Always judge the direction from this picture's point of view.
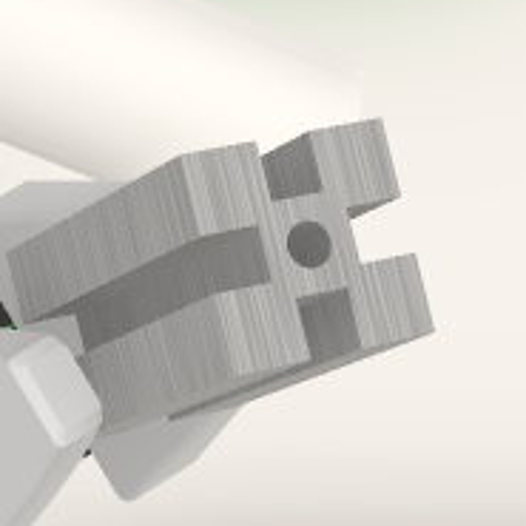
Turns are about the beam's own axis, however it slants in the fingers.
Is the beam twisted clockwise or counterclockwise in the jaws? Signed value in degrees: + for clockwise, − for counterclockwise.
+18.4
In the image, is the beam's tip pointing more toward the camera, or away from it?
toward
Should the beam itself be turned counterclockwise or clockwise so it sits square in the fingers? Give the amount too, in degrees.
counterclockwise, 18.4°
